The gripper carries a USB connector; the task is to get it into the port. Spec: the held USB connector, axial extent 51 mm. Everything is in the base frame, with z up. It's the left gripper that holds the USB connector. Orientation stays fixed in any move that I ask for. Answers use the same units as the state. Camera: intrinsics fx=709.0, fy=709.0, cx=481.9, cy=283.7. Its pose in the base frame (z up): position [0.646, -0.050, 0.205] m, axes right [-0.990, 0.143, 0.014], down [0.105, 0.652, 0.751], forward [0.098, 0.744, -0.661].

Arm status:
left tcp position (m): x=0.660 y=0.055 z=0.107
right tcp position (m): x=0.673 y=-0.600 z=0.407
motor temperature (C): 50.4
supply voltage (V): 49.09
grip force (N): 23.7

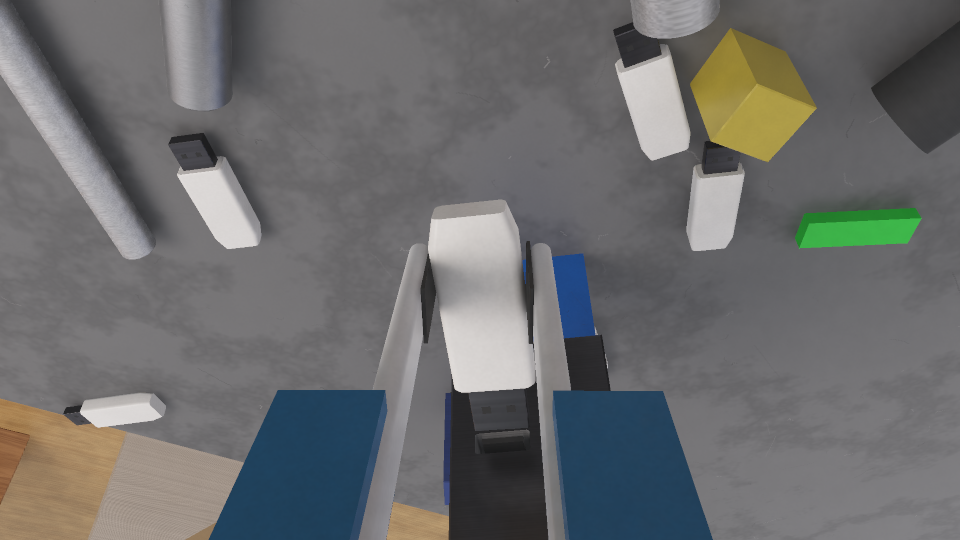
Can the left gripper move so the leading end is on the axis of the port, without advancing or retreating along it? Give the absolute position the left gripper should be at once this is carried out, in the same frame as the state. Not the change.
x=0.661 y=0.055 z=0.106
